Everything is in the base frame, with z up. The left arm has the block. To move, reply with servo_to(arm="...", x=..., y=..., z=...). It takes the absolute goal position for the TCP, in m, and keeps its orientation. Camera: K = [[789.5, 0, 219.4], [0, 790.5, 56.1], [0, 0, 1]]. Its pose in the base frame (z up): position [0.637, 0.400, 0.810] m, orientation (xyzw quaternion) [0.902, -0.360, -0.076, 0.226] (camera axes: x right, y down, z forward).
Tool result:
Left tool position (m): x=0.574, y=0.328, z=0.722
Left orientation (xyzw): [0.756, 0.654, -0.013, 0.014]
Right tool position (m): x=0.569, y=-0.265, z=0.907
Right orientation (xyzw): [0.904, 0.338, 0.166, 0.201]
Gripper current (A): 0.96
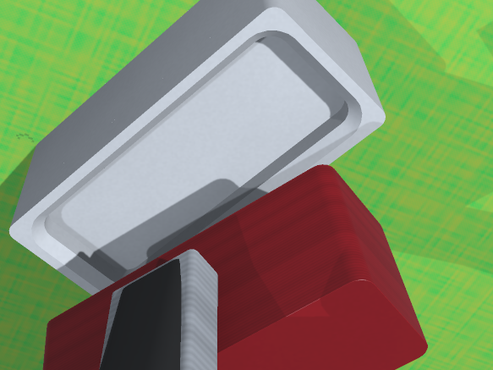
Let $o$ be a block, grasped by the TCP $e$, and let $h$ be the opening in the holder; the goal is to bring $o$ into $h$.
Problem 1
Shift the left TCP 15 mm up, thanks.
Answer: servo_to(arm="left", x=0.574, y=0.328, z=0.737)
